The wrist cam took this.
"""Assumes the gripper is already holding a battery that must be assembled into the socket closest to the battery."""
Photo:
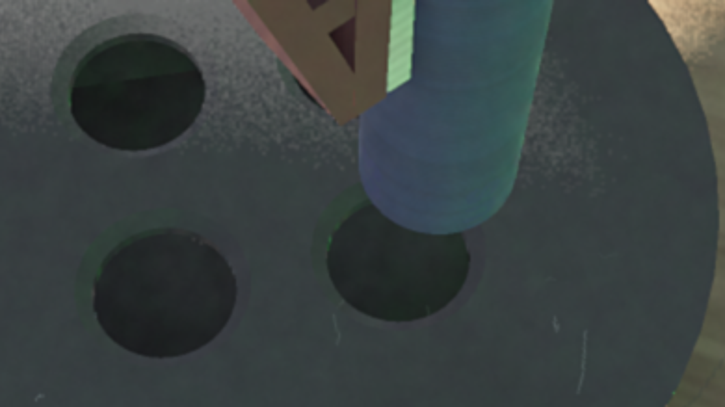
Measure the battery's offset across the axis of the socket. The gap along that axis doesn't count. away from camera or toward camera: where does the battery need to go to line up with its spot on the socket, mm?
away from camera, 2.9 mm
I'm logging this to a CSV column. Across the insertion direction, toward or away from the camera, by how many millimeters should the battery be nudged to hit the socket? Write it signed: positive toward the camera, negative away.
-2.9
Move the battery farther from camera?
Yes
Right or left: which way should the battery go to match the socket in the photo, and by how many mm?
Left, 3.1 mm
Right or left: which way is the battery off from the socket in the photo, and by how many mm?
Right, 3.1 mm
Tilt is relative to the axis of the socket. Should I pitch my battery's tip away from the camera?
No.
